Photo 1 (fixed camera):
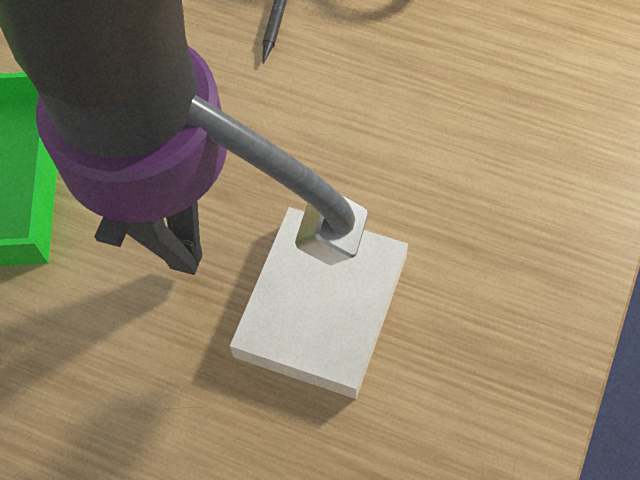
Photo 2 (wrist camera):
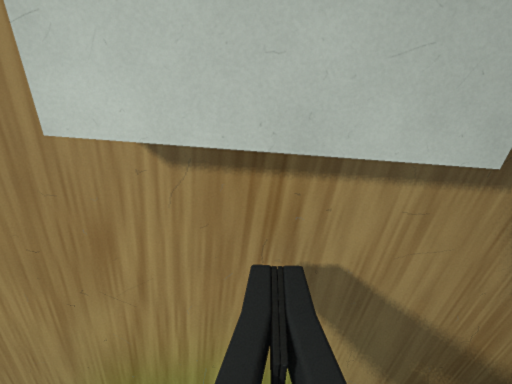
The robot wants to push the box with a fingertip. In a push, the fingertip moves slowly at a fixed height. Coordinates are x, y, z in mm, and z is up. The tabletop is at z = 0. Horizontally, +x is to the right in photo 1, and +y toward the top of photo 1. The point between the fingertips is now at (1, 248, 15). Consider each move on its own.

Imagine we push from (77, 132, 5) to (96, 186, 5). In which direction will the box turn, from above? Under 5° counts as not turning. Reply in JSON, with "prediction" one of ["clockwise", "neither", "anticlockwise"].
{"prediction": "anticlockwise"}

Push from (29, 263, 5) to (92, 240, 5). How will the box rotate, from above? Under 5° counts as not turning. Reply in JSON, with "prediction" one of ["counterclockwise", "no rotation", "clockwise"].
{"prediction": "clockwise"}

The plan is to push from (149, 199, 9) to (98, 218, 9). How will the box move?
It slides along with almost no turn.

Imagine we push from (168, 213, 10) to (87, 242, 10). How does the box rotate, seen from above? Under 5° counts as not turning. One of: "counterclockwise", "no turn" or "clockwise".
counterclockwise

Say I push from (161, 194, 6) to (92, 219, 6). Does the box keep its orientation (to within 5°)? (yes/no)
yes

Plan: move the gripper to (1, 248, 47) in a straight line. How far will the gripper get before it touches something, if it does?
All the way

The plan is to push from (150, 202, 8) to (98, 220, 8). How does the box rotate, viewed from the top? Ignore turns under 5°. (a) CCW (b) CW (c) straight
c

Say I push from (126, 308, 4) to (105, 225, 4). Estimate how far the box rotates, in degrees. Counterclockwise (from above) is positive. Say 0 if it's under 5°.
-17

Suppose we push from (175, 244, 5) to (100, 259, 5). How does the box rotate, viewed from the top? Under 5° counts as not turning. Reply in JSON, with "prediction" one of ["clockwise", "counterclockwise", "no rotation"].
{"prediction": "counterclockwise"}

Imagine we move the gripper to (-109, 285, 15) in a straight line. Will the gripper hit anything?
Yes

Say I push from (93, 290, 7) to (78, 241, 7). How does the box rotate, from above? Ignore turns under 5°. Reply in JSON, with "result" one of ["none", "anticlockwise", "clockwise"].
{"result": "anticlockwise"}

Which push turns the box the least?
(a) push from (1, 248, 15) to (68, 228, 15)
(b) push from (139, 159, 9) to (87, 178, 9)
(a)

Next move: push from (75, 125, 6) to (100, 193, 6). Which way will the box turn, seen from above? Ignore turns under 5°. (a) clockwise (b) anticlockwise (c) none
b

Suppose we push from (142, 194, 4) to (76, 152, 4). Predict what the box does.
It slides, and turns clockwise by about 20° (seen from above).

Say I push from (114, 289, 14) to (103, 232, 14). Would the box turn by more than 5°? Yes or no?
Yes

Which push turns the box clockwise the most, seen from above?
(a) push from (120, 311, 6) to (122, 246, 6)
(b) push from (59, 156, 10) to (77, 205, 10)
(a)
